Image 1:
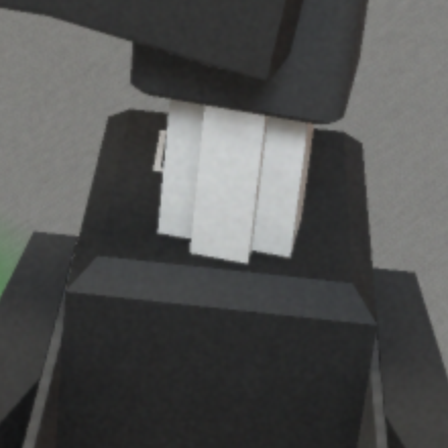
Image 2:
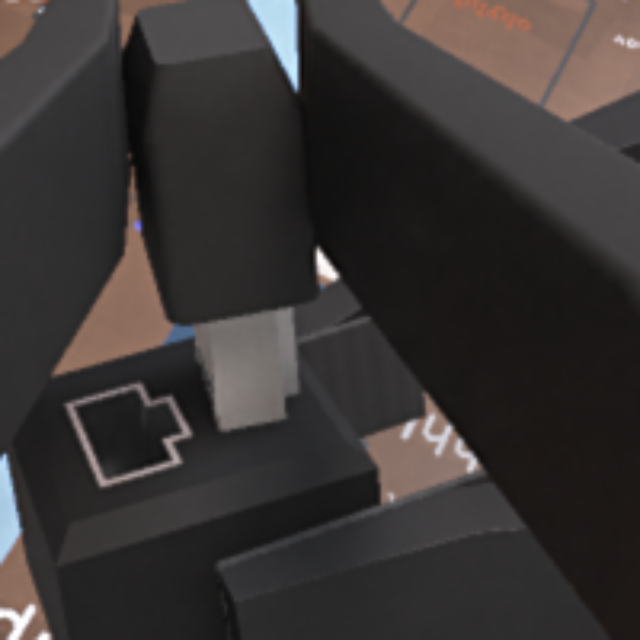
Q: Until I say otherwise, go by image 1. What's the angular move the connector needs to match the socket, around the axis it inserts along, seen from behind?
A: 8 degrees counterclockwise

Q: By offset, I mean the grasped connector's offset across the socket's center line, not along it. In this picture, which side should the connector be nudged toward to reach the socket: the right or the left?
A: It should be nudged toward the left.

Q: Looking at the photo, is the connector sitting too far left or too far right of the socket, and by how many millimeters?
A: Too far right, 1 mm

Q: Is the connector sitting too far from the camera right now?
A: No

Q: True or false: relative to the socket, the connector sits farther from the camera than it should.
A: False
